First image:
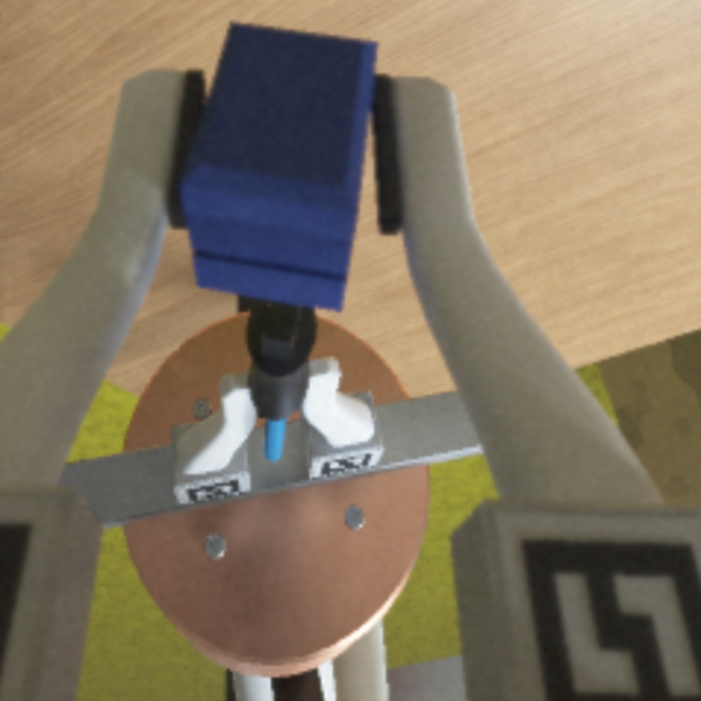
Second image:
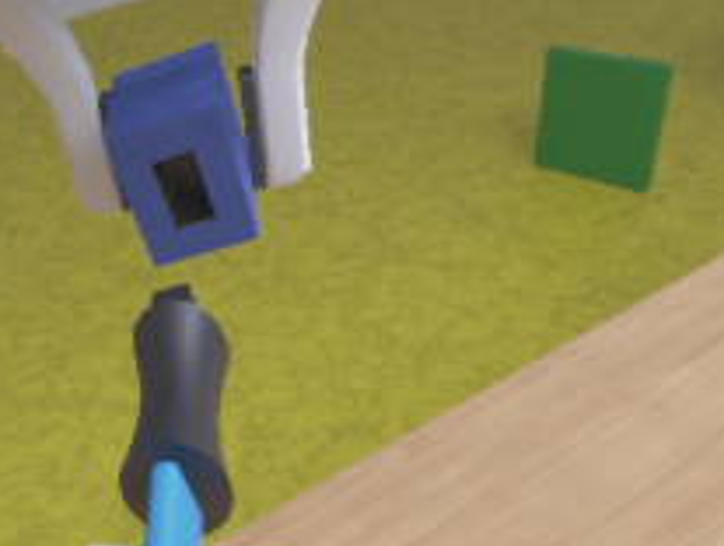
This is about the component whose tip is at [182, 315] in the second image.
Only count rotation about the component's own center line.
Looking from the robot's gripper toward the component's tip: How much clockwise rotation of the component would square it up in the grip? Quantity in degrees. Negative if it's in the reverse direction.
20
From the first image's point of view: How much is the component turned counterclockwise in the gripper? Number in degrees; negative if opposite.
-20
